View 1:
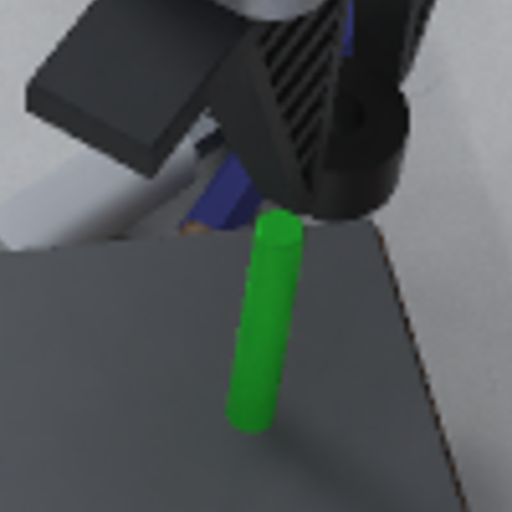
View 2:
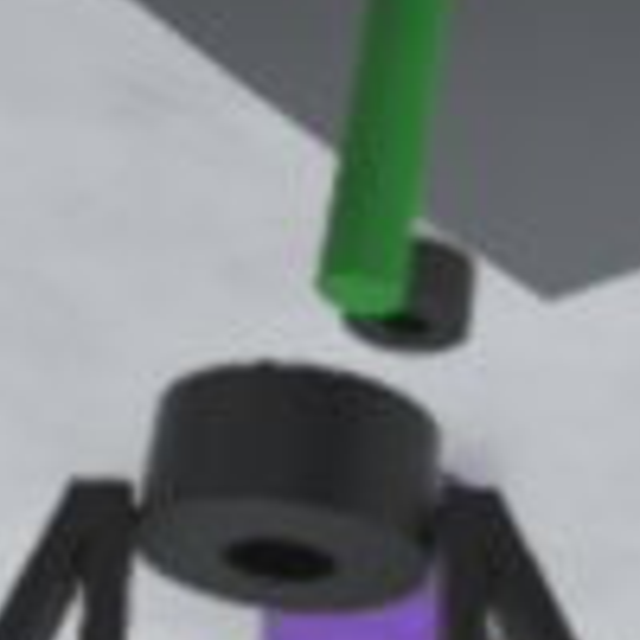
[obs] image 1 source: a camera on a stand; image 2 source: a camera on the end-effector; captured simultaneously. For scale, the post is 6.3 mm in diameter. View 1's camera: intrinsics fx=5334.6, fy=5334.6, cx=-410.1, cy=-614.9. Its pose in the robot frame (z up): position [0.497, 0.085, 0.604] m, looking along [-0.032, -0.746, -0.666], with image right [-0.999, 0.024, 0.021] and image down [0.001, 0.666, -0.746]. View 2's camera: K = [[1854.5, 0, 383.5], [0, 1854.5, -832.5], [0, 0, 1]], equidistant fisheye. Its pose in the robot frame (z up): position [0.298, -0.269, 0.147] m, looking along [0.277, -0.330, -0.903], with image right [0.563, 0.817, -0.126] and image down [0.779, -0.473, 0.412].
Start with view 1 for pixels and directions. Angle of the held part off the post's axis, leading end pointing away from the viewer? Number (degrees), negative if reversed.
+3
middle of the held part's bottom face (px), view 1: (326, 163)
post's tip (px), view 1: (281, 227)
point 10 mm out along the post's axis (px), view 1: (289, 176)
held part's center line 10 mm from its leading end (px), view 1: (335, 114)
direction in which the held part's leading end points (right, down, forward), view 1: [-0.02, 0.71, 0.70]
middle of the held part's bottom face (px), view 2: (298, 425)
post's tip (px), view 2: (357, 295)
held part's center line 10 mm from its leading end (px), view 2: (280, 557)
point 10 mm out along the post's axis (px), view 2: (337, 415)
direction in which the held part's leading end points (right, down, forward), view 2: [0.08, -0.39, 0.92]
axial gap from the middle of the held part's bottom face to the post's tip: 13 mm
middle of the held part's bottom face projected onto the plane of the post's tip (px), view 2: (328, 265)
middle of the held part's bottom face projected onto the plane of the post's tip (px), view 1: (315, 230)
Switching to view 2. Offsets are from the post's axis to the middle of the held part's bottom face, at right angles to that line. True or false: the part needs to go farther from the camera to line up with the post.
True
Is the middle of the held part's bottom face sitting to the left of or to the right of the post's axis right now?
left
